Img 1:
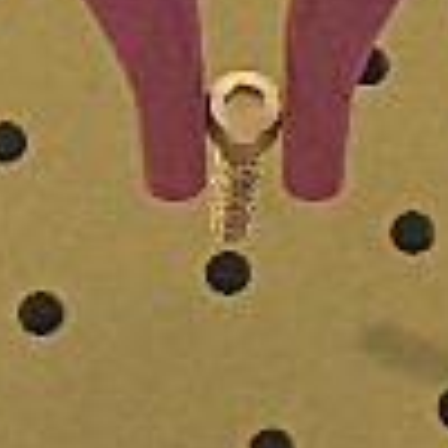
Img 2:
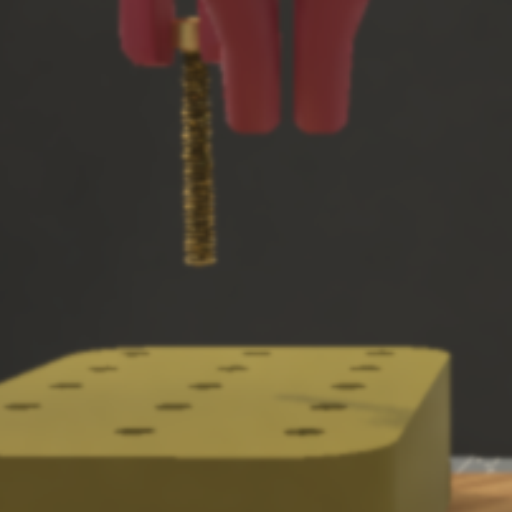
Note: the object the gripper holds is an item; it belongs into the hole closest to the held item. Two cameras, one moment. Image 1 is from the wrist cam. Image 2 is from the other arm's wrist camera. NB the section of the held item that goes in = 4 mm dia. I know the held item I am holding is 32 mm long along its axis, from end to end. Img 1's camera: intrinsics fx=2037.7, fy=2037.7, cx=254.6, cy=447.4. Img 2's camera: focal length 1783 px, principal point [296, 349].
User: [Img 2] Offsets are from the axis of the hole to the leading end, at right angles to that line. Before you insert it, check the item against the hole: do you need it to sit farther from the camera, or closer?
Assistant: Farther
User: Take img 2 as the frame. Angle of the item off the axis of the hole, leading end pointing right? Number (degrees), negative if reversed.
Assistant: 0
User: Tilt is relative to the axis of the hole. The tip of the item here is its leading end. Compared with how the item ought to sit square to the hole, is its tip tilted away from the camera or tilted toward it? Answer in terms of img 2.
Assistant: Away from the camera
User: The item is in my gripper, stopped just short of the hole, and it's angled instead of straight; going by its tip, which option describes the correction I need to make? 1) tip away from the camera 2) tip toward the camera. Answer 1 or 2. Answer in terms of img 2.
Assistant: 2
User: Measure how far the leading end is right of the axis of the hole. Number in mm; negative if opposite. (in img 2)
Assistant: -0.3
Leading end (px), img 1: [231, 224]
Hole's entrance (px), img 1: [228, 273]
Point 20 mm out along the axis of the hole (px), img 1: [225, 194]
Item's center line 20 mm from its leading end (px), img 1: [239, 153]
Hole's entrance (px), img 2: [205, 386]
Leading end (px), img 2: [200, 262]
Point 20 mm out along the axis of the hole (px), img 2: [201, 237]
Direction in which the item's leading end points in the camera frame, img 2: [0.01, 0.98, 0.21]
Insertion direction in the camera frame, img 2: [0.02, 0.99, 0.11]
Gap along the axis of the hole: 16.8 mm
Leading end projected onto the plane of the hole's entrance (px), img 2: [203, 387]
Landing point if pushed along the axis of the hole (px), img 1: [232, 288]
